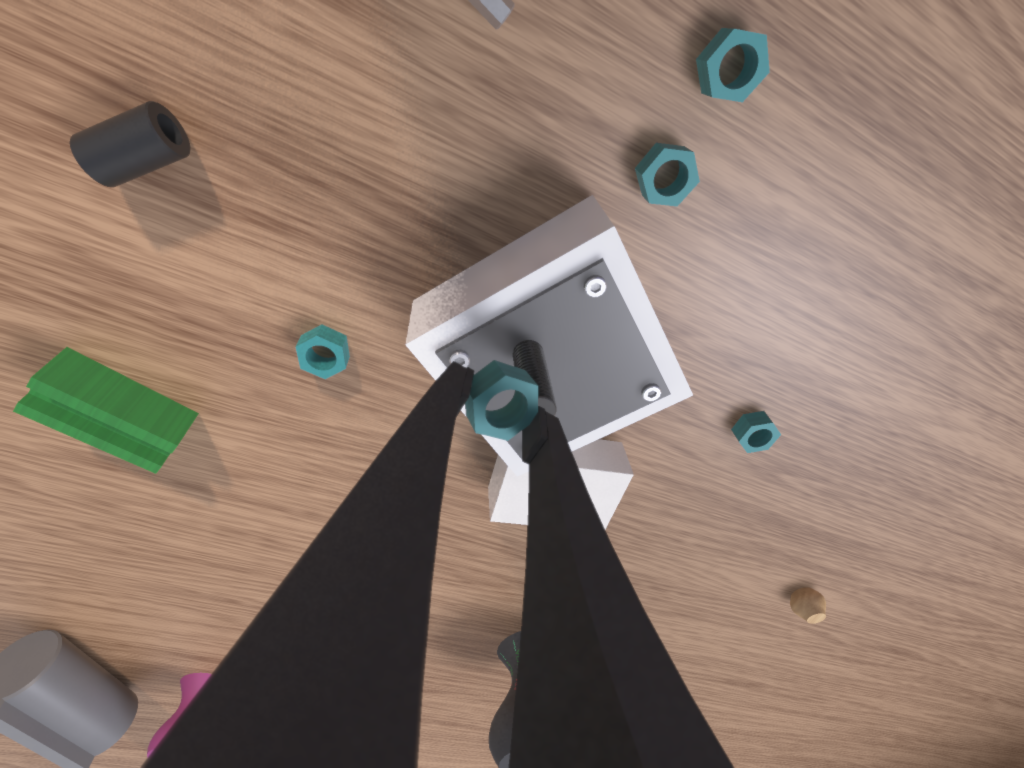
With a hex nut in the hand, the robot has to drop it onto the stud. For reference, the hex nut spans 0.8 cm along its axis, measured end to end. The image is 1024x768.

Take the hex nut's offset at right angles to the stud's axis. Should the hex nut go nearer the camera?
No
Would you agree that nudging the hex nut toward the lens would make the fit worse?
Yes
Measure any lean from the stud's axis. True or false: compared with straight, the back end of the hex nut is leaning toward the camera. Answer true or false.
true
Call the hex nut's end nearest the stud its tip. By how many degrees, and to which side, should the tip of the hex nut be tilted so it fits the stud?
17° to the right
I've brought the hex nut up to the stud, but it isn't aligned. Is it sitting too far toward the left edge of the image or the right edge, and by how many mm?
The left edge, 10.5 mm
